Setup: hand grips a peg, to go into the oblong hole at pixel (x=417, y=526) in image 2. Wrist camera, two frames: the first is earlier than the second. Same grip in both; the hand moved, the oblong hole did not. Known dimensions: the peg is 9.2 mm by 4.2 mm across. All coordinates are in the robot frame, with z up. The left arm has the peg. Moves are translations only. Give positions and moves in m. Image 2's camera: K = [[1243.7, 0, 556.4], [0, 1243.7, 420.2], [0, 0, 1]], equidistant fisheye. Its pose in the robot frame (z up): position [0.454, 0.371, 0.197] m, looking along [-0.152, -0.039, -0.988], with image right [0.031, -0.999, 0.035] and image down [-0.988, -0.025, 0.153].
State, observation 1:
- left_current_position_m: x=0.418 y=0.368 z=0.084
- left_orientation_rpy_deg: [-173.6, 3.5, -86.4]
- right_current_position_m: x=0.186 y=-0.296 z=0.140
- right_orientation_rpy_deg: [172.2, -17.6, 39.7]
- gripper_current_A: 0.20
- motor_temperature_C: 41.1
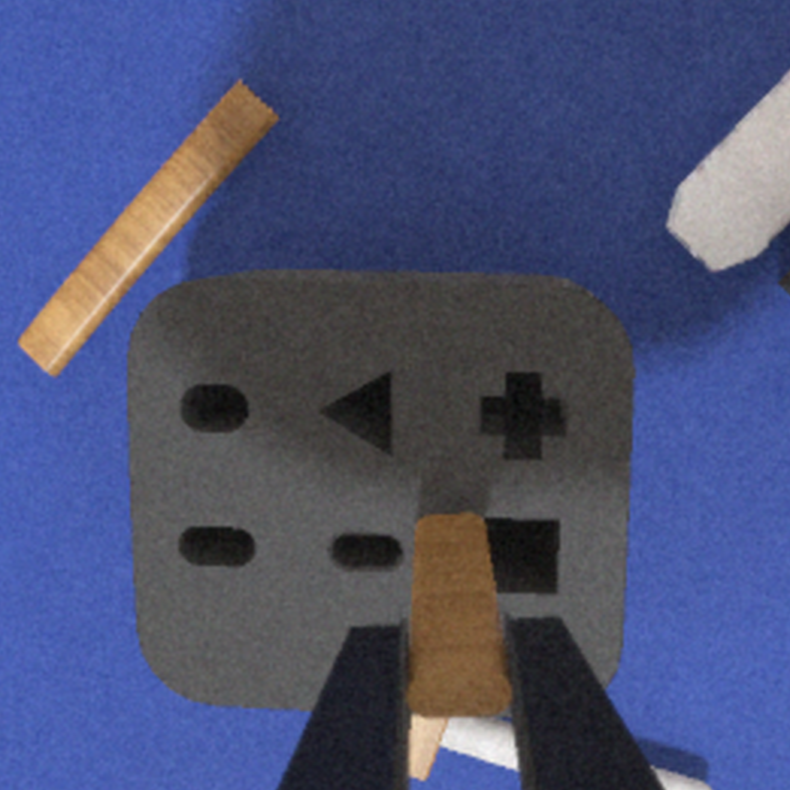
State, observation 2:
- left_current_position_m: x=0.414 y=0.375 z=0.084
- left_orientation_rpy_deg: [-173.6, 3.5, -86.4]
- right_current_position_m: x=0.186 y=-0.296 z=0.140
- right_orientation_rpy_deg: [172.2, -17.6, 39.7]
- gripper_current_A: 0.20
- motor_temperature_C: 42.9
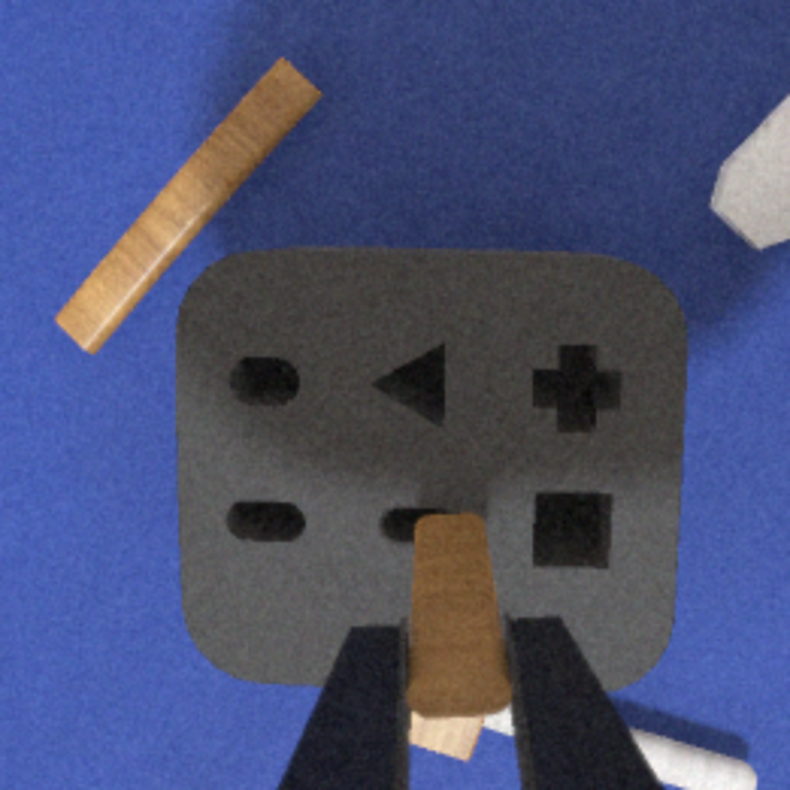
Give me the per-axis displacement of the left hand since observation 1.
x=-0.004 y=0.007 z=0.000
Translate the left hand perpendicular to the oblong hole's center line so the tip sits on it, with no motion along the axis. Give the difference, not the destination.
x=0.000 y=0.004 z=0.000
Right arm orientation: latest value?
[172.2, -17.6, 39.7]
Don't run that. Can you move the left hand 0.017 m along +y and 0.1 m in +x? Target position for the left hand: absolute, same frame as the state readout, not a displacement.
x=0.514 y=0.392 z=0.084
